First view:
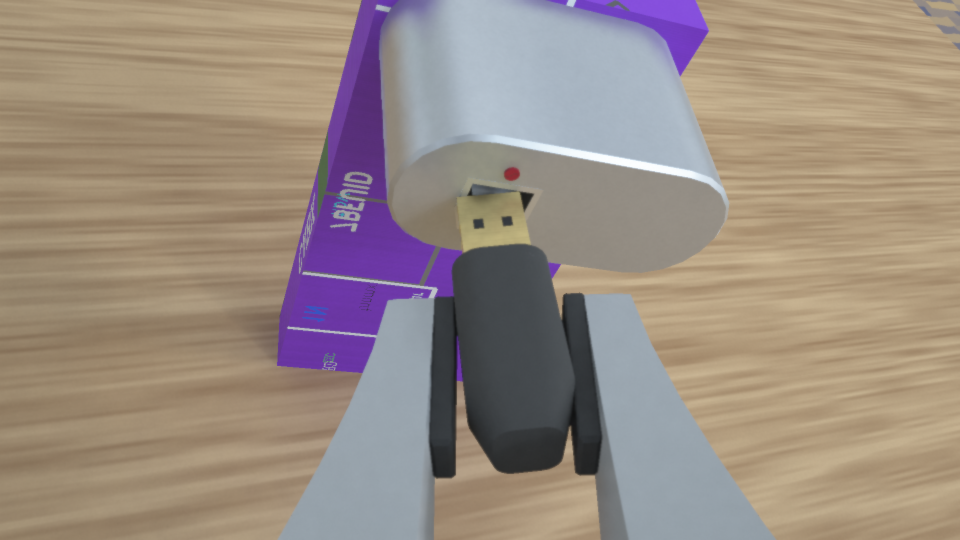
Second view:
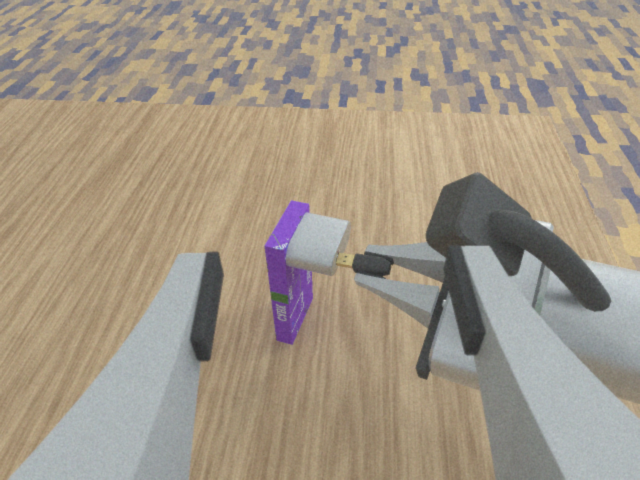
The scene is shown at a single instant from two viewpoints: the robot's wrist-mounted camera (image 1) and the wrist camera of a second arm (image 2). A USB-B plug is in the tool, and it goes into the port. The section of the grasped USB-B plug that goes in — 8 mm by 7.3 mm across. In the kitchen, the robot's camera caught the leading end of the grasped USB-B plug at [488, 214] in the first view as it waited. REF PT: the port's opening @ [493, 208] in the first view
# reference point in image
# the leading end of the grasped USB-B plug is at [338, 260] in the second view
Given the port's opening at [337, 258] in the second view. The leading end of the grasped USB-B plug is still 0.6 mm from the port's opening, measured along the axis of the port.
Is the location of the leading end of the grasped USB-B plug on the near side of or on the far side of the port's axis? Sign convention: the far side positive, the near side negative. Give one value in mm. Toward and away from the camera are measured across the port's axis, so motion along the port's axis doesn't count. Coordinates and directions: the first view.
0.4

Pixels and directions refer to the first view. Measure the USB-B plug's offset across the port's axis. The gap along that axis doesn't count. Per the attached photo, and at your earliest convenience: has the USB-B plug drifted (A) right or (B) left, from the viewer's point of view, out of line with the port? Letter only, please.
B

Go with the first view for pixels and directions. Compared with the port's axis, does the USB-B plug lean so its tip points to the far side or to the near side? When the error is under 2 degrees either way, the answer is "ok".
Far side

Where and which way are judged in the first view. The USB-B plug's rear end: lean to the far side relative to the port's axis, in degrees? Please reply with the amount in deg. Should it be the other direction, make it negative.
-7

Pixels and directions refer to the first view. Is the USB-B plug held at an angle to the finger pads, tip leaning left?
Yes

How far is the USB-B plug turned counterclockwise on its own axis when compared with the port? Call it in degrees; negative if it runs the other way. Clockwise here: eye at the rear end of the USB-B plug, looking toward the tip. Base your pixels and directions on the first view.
20

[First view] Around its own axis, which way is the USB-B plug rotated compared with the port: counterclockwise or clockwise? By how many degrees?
20 degrees counterclockwise
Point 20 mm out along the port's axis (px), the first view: [513, 336]
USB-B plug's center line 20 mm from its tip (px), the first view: [507, 329]
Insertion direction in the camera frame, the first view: [-0.11, -0.78, 0.61]
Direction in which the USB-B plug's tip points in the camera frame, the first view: [-0.10, -0.69, 0.71]
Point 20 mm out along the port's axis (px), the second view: [366, 264]
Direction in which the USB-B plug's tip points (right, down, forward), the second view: [-0.92, -0.14, 0.36]
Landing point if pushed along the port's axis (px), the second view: [337, 259]
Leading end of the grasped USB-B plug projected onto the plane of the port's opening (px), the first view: [488, 211]

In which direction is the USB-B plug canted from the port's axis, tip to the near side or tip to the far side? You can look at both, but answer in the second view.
Far side

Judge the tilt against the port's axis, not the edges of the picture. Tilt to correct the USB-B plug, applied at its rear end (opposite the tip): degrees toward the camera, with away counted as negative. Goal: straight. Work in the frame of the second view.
-7°
